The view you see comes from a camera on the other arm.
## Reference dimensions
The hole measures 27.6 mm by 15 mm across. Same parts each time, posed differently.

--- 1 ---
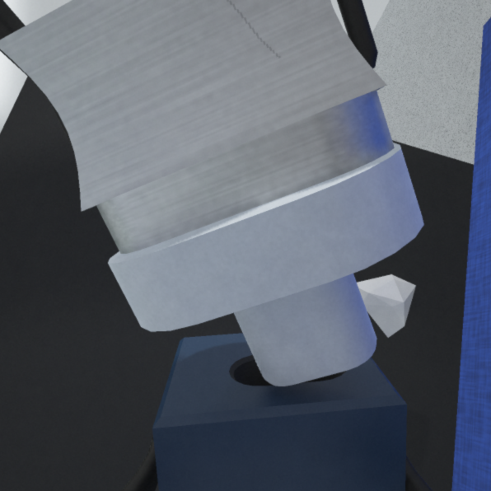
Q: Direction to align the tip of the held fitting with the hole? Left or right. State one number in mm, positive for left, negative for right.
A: 7.3
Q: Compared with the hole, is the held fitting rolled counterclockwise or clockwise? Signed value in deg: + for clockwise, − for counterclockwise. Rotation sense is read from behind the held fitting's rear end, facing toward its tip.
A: 14
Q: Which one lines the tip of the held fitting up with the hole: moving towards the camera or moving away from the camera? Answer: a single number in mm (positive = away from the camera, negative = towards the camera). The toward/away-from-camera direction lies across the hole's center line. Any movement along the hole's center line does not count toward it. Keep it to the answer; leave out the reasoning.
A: 8.4
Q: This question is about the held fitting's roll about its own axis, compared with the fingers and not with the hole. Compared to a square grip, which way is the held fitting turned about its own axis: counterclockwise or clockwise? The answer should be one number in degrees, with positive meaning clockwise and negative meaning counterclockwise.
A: 0
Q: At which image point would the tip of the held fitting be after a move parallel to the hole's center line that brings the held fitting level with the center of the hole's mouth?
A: (320, 383)
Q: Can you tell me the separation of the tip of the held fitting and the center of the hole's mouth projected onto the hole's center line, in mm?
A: 5.8

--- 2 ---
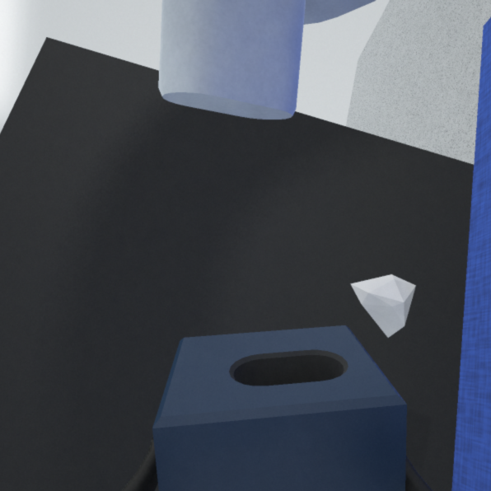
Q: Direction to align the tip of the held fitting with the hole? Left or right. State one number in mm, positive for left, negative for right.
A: -9.9
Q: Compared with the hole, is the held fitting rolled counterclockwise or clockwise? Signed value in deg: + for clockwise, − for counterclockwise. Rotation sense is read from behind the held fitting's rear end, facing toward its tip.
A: -28
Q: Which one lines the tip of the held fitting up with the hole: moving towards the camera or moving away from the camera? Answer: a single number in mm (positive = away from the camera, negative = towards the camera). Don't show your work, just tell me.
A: 13.5
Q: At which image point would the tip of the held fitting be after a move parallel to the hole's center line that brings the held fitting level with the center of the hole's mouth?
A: (247, 397)
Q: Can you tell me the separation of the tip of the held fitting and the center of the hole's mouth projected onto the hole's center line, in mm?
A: 60.0

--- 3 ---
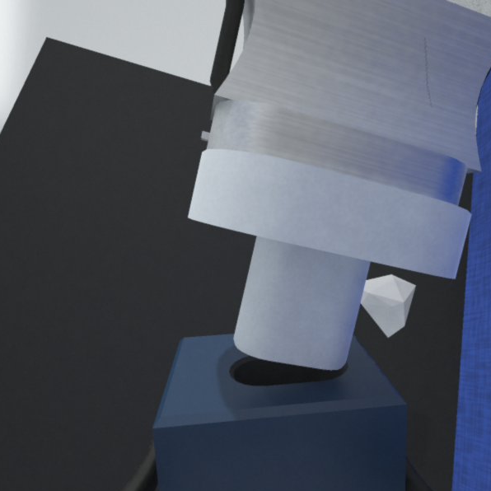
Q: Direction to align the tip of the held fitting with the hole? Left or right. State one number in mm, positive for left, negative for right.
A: 0.2
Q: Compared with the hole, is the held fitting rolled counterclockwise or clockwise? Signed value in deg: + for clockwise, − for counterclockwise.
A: -5
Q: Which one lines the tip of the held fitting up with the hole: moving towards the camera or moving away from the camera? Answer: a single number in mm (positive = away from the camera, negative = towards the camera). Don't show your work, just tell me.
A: 5.7
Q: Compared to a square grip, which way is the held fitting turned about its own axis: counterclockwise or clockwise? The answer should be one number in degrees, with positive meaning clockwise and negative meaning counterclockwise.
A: 0
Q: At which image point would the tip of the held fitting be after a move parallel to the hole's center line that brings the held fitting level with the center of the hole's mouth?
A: (290, 377)
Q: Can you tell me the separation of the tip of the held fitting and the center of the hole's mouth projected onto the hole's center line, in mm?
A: 6.0

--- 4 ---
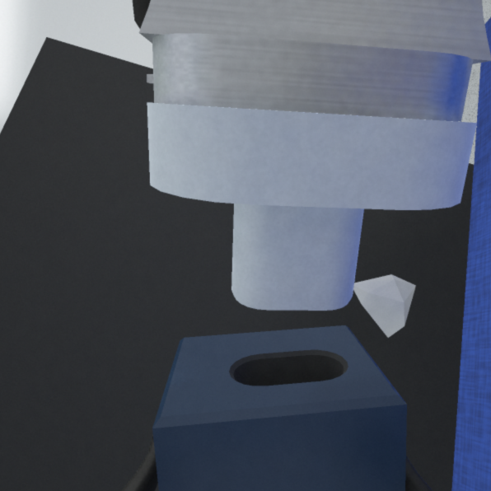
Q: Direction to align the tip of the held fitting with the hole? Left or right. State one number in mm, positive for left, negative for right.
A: 1.3
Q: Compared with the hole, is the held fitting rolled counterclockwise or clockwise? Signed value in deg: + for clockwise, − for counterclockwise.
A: 0
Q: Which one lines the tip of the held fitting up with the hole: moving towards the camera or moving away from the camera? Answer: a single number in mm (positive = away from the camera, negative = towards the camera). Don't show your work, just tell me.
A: 6.2
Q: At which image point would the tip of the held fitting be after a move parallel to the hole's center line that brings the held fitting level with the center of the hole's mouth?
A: (294, 378)
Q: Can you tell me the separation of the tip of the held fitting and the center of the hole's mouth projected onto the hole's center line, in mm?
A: 20.1

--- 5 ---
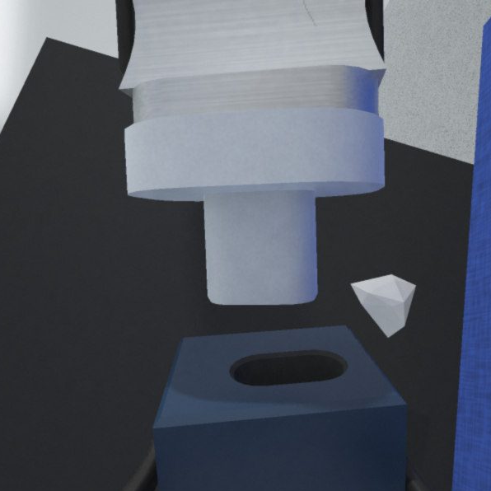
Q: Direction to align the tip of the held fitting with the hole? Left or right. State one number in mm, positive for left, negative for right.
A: -5.8
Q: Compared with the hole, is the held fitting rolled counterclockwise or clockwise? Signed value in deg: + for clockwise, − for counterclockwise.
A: 12
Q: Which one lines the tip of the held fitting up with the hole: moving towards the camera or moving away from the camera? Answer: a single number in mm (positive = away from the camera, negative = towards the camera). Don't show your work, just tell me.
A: -2.3
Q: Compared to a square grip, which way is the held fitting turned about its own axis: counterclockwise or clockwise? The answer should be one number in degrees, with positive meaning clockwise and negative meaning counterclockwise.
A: 12
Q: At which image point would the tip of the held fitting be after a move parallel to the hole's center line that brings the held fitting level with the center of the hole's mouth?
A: (265, 363)
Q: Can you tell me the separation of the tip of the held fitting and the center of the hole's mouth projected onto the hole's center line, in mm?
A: 16.9

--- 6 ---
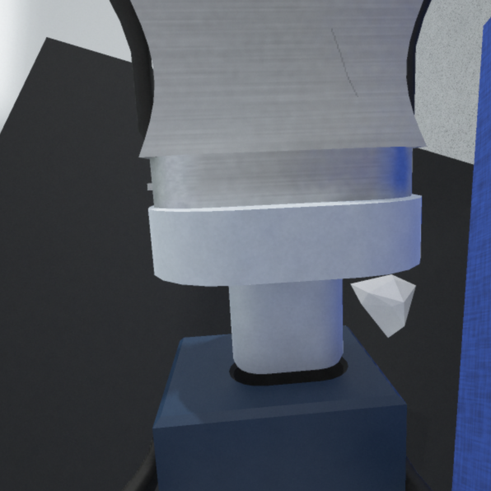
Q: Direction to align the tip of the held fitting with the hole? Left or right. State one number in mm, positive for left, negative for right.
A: 0.0
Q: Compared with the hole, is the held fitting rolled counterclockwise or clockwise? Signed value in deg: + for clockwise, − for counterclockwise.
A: 0
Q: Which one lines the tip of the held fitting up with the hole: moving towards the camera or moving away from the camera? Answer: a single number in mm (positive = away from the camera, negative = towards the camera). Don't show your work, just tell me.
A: 0.0
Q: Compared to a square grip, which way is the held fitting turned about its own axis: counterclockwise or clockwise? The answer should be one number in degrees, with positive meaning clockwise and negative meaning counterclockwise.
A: 0
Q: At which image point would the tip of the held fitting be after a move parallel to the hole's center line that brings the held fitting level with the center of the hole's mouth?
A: (288, 366)
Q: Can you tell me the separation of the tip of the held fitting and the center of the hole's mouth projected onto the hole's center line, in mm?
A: 2.1

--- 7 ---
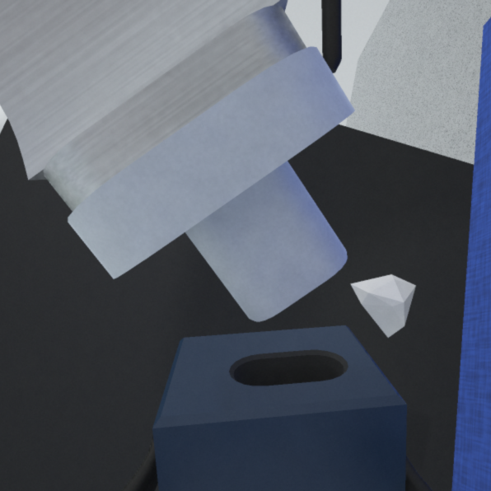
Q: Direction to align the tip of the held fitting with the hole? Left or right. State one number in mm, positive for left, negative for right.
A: 3.2
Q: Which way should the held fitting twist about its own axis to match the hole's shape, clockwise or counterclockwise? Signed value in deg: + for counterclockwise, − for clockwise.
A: 1
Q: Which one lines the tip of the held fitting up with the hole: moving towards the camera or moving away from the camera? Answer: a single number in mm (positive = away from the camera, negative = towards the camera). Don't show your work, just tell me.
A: 4.1
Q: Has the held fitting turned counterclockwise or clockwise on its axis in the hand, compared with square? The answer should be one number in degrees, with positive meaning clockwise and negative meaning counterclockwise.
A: -12
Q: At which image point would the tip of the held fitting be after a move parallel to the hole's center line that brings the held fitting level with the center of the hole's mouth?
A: (302, 374)
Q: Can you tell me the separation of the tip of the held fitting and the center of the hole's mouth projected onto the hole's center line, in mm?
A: 21.5
